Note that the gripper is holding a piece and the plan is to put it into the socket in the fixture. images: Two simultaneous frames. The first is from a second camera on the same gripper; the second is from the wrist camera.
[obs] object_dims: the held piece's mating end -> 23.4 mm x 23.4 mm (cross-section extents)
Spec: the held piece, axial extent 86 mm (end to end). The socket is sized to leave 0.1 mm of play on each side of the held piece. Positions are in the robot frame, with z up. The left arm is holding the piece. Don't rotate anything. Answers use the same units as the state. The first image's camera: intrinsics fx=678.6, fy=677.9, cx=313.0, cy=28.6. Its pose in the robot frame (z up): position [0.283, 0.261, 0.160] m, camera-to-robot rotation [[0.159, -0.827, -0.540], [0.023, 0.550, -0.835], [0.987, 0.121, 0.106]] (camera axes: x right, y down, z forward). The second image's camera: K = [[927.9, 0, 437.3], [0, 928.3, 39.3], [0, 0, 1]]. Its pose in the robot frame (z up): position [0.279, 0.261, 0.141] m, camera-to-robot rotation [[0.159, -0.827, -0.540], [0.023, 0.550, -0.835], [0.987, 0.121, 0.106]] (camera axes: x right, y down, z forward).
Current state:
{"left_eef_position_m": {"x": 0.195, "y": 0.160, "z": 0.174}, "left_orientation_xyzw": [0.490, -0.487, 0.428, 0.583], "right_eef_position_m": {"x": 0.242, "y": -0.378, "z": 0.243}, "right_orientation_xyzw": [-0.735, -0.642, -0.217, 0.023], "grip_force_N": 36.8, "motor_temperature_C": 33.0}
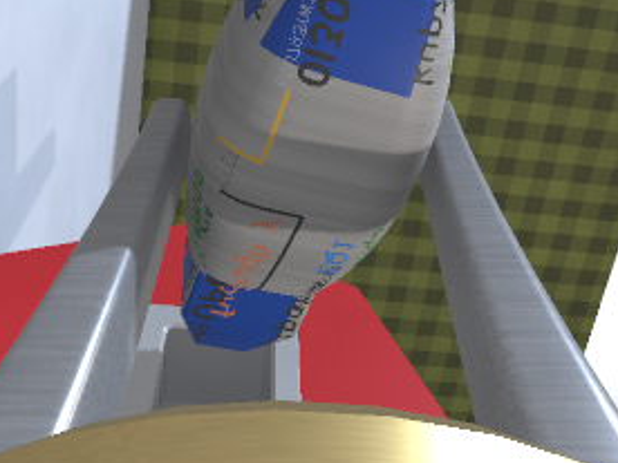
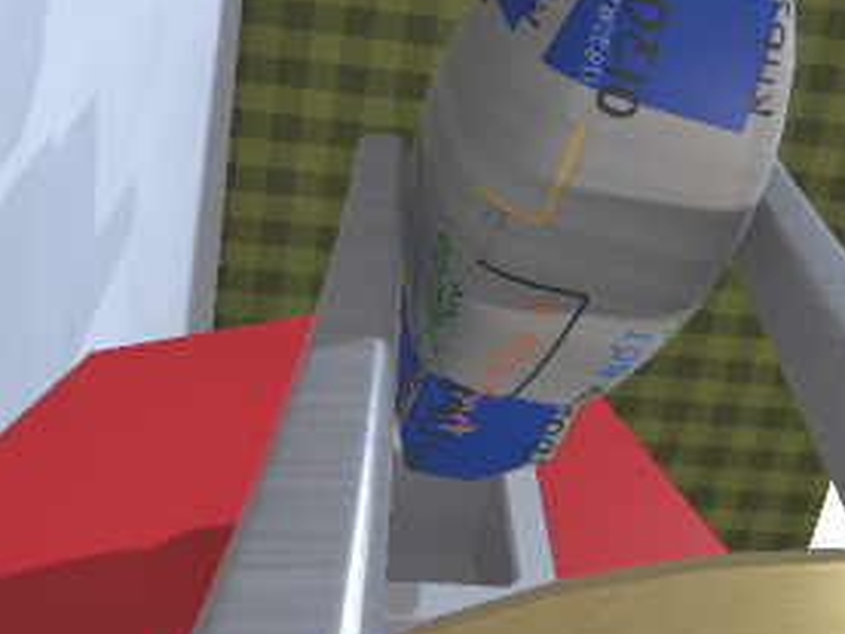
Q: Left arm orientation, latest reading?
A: [0.490, -0.487, 0.428, 0.583]

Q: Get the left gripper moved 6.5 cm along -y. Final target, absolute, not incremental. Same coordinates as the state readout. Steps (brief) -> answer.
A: Now at {"x": 0.195, "y": 0.160, "z": 0.174}
Move by {"x": 0.000, "y": -0.065, "z": 0.000}
x: 0.195 + 0.000 = 0.195
y: 0.160 - 0.065 = 0.095
z: 0.174 + 0.000 = 0.174
Answer: {"x": 0.195, "y": 0.095, "z": 0.174}
